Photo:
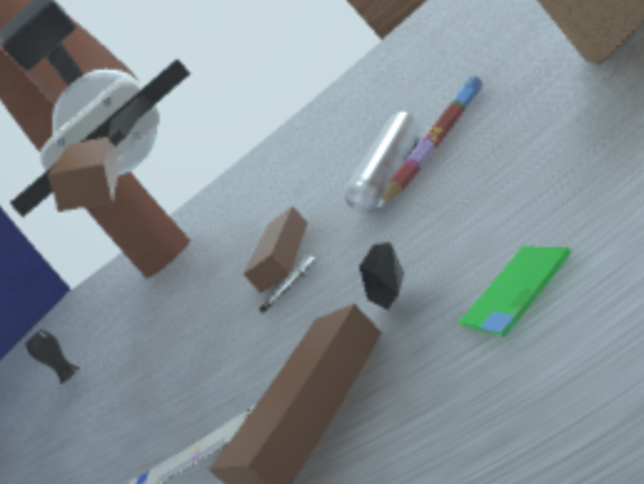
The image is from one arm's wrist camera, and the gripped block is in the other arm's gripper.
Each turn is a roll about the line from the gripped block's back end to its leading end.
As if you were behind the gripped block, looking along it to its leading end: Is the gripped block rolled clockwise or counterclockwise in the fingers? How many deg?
Counterclockwise, 29°

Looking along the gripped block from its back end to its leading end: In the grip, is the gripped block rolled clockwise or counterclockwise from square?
Counterclockwise
